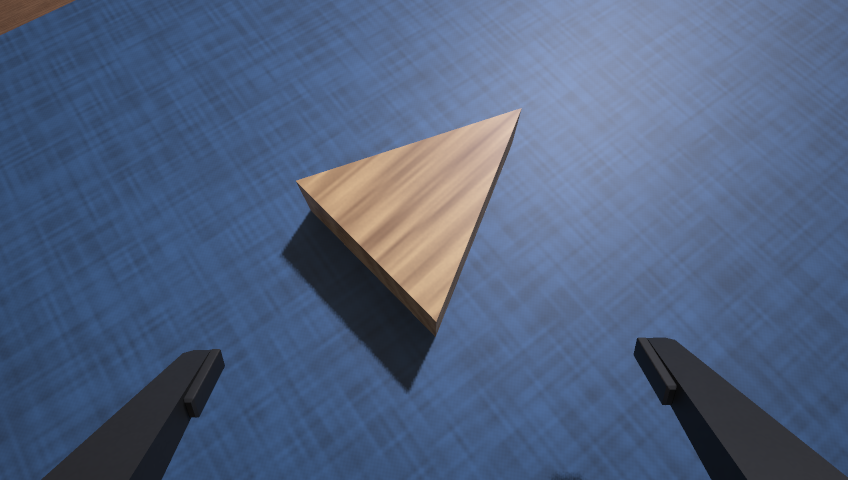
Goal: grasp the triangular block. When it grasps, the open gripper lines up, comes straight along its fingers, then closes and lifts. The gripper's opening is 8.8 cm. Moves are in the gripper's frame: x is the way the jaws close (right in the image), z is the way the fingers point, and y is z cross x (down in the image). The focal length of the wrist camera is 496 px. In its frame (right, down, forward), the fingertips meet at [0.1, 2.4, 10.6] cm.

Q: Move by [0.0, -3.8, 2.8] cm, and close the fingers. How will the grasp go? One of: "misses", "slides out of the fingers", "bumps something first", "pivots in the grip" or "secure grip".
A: misses
